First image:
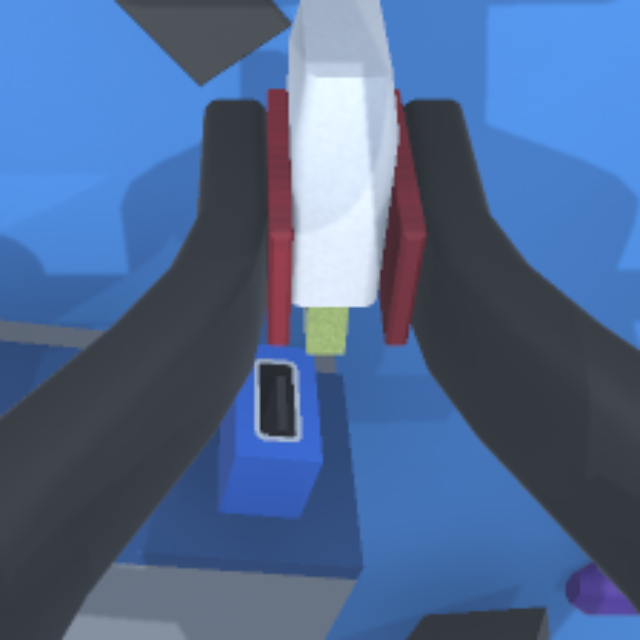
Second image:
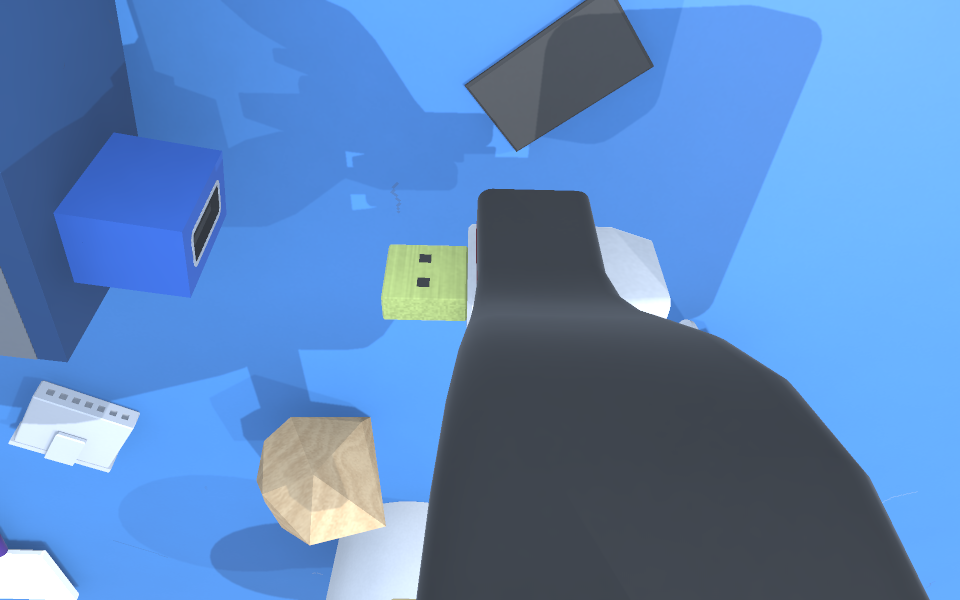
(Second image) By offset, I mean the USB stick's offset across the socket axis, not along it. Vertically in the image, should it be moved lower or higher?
Higher

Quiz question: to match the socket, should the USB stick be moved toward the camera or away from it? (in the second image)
Away from it

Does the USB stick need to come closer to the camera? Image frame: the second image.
No.

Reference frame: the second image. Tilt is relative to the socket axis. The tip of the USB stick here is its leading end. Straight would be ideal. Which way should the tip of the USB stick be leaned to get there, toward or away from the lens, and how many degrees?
Toward the lens, 7.7°

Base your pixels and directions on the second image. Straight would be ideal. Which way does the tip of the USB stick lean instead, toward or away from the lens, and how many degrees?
Away from the lens, 7.7°

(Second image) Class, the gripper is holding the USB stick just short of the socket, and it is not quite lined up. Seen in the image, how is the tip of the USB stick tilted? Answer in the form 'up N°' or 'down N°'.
down 7.1°
